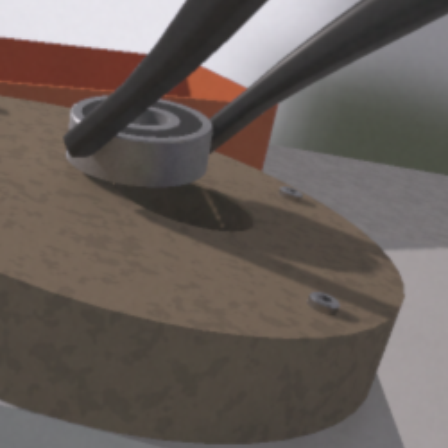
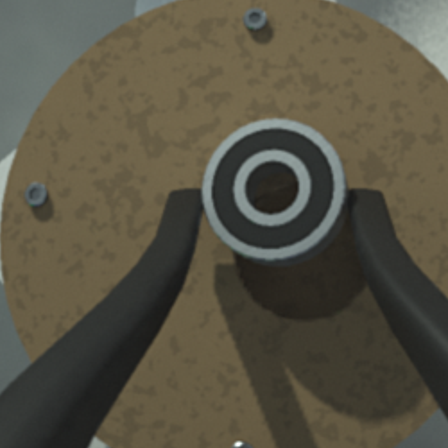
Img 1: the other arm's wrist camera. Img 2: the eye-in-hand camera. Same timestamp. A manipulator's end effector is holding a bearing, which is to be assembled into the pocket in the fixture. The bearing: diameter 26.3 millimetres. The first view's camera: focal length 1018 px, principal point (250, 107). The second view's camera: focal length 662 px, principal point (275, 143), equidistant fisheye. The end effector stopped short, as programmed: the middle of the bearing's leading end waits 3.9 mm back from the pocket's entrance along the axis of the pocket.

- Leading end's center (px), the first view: (137, 160)
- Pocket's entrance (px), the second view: (304, 251)
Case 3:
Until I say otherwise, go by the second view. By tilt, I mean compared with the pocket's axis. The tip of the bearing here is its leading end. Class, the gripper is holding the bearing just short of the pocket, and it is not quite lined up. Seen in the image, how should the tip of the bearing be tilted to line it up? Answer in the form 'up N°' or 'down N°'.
up 4°
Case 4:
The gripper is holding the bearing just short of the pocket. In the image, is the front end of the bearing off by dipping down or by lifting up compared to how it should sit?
down
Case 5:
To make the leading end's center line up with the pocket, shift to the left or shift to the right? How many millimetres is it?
Right, 4.7 mm
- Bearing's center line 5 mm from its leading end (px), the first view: (140, 134)
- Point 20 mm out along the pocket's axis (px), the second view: (309, 242)
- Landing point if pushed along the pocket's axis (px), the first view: (131, 179)
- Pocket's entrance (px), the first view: (185, 199)
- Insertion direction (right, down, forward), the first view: [-0.31, 0.93, 0.18]
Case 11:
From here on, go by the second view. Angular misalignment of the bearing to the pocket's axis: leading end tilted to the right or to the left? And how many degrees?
Right, 10°
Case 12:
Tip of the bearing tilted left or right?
Right
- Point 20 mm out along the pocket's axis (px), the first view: (217, 99)
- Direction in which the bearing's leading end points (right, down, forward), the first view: [-0.15, 0.95, 0.28]
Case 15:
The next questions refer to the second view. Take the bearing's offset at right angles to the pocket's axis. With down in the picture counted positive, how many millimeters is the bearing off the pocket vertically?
-9.9 mm
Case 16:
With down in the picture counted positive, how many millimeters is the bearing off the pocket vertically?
-9.9 mm
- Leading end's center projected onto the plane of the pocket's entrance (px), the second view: (280, 201)
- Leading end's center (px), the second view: (280, 198)
